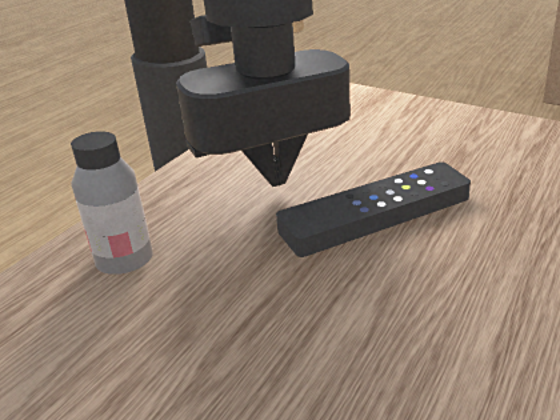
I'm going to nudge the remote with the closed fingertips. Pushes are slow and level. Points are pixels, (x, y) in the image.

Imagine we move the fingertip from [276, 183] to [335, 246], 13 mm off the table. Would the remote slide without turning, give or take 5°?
No
